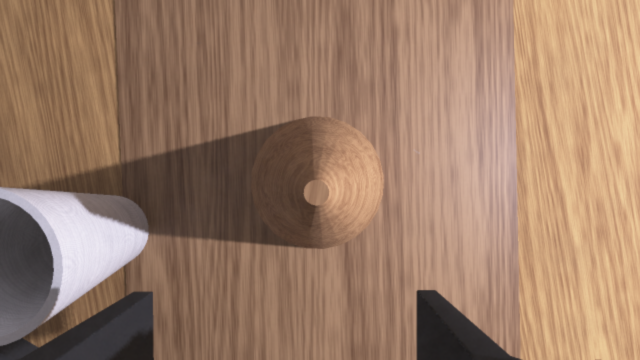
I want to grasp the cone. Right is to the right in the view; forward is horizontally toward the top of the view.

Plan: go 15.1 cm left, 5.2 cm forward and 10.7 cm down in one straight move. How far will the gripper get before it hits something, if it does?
About 4.9 cm
